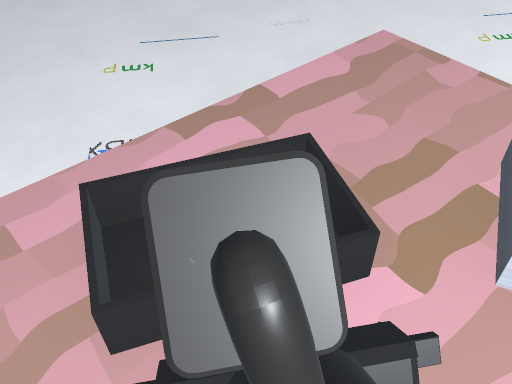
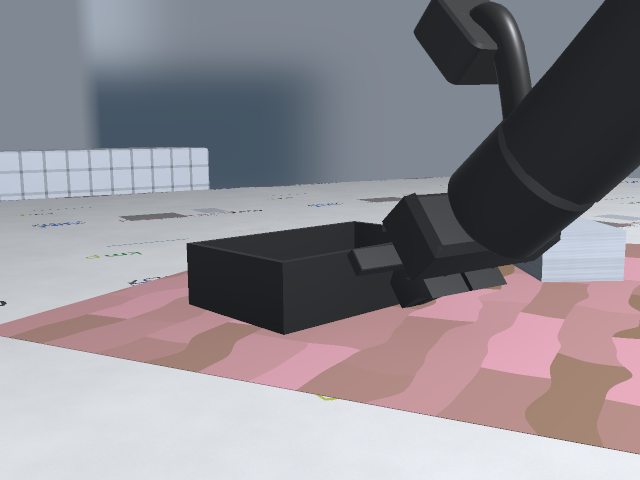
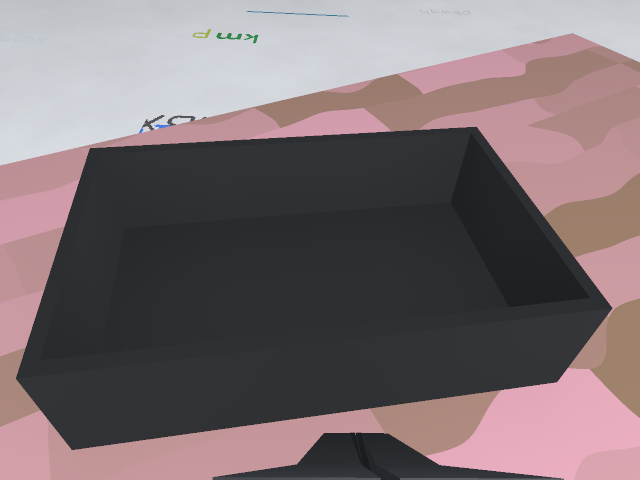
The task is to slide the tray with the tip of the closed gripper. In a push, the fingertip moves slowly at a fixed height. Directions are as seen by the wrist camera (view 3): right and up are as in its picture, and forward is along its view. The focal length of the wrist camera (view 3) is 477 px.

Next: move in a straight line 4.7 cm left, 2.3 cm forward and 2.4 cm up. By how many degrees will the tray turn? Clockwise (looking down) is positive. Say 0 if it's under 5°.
18
